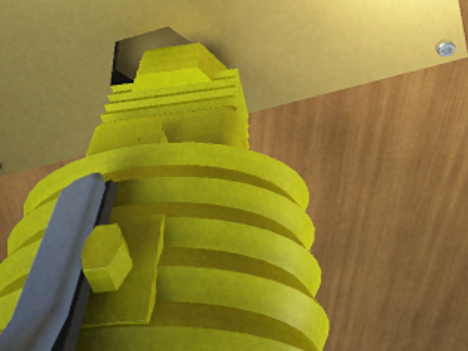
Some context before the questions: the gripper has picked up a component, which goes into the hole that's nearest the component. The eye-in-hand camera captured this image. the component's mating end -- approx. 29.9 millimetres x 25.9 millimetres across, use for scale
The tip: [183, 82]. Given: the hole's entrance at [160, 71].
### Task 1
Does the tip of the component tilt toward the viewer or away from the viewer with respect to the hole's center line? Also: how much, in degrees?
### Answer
0°

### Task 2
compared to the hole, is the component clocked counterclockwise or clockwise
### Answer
clockwise

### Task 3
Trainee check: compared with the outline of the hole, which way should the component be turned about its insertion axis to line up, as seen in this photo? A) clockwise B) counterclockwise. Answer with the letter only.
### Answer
B

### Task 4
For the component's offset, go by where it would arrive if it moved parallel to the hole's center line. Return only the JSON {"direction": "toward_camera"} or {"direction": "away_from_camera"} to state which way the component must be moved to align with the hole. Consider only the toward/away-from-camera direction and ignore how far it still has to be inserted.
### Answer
{"direction": "toward_camera"}
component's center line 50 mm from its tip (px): [148, 312]
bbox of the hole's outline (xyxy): [110, 28, 211, 110]
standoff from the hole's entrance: 1.3 mm
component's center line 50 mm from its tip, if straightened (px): [151, 311]
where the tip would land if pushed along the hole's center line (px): [184, 78]
